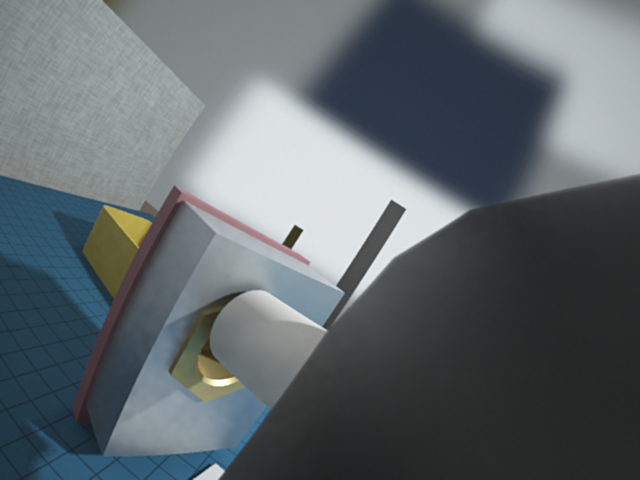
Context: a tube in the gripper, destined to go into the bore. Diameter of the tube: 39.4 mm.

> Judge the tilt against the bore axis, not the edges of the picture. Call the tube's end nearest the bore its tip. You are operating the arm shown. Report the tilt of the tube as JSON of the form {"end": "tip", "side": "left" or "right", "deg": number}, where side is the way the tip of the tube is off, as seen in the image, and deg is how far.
{"end": "tip", "side": "left", "deg": 8}
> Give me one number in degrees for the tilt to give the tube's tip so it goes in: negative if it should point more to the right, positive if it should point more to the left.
-8°
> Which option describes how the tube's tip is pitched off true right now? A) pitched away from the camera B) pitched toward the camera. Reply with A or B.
A
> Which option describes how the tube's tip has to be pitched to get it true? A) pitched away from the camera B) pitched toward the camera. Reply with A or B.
B
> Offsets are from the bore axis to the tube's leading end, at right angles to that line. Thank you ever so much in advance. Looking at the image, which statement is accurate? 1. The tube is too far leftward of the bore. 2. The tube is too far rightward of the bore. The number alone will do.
2
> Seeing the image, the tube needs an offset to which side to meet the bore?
The left
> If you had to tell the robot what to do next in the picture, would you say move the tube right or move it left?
I'd say move it left.
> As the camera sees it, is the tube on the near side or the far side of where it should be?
the near side
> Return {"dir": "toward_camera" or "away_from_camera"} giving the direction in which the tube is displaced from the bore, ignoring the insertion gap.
{"dir": "toward_camera"}
